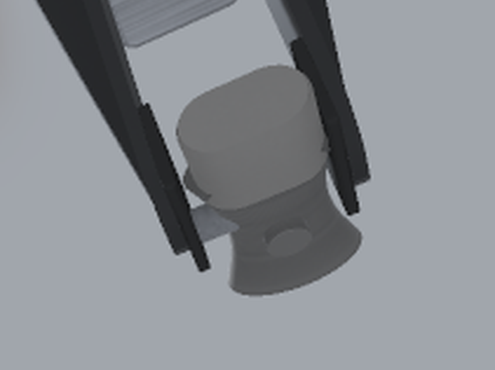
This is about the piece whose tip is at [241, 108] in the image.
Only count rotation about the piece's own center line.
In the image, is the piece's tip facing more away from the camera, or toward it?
Toward
